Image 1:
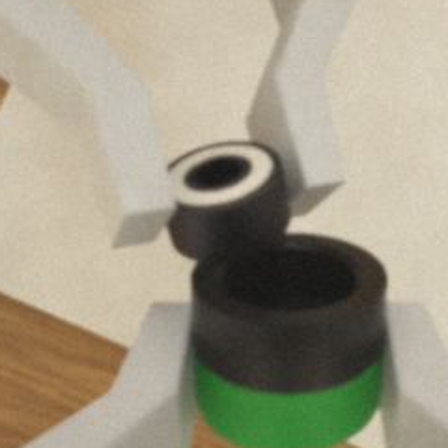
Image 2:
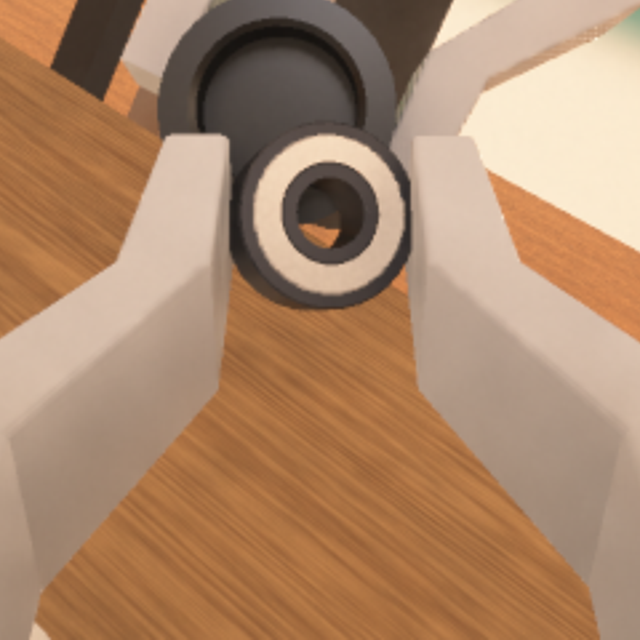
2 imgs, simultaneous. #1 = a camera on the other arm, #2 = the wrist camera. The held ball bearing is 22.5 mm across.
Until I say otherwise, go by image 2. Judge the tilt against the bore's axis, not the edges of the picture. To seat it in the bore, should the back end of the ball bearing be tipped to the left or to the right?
left
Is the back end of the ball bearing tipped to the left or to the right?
right
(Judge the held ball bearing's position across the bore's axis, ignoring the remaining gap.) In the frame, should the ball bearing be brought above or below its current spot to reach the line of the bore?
Above
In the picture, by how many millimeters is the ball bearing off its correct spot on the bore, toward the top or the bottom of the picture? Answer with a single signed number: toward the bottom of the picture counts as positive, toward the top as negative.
+15.5 mm
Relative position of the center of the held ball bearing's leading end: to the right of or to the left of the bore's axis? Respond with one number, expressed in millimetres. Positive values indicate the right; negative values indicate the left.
4.5
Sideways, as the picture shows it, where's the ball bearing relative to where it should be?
Too far right
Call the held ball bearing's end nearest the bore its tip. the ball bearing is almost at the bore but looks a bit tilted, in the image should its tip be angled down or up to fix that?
its tip should be angled up.
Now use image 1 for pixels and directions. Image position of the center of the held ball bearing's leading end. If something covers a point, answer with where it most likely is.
(231, 223)
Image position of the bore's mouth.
(289, 272)
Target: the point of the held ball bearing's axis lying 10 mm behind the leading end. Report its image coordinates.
(219, 177)
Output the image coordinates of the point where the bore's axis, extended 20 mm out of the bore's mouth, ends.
(290, 160)
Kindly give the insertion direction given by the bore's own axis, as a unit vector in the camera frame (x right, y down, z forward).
[-0.02, 0.94, 0.35]
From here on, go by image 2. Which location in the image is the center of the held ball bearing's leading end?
(309, 221)
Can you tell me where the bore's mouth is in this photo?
(277, 105)
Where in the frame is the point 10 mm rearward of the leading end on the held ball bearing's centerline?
(328, 213)
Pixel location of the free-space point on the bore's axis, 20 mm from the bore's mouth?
(271, 91)
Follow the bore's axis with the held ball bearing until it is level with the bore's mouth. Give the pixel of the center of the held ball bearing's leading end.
(309, 220)
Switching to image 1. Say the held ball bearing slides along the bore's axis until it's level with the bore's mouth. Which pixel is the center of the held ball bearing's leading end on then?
(231, 241)
